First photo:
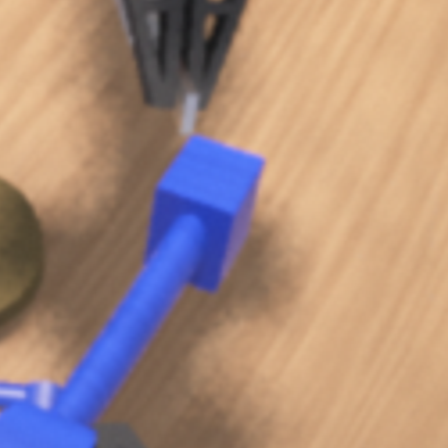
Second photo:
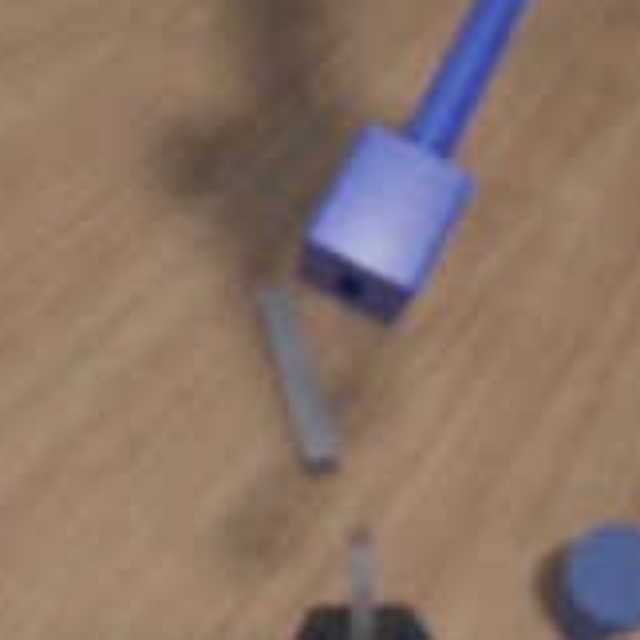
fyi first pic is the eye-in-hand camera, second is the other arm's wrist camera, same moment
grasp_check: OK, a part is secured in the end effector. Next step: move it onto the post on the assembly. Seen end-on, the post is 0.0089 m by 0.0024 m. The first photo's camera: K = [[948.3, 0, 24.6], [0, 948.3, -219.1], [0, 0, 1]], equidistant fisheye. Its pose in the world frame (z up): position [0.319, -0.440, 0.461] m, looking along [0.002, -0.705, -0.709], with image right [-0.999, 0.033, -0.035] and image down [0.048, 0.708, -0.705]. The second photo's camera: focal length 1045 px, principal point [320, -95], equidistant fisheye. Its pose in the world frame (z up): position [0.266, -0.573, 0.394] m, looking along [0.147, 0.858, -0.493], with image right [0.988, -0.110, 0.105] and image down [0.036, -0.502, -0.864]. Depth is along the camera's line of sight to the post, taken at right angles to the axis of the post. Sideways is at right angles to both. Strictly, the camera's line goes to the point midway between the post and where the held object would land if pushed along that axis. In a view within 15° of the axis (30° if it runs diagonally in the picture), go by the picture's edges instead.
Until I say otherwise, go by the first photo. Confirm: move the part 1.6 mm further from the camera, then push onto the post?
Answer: No. That move goes the wrong way. Tilt the part's rear end 34 degrees to the right, pivoting on its leading end. Move the part 1.6 mm nearer to the camera. Then guide it straight on.
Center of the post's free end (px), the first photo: [189, 115]
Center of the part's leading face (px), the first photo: [220, 187]
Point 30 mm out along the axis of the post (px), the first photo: [217, 180]
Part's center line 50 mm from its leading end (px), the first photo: [89, 391]
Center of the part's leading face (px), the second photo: [349, 286]
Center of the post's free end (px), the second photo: [359, 536]
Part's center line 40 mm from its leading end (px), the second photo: [489, 23]
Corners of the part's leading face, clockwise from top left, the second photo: [301, 235], [416, 294], [390, 330], [293, 279]
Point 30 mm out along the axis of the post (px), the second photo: [356, 287]
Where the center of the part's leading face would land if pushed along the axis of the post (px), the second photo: [352, 533]
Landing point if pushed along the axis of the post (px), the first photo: [192, 121]
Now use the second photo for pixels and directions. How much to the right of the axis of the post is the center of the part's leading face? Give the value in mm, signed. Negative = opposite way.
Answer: -0.8
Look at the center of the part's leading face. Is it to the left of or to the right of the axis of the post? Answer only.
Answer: Left
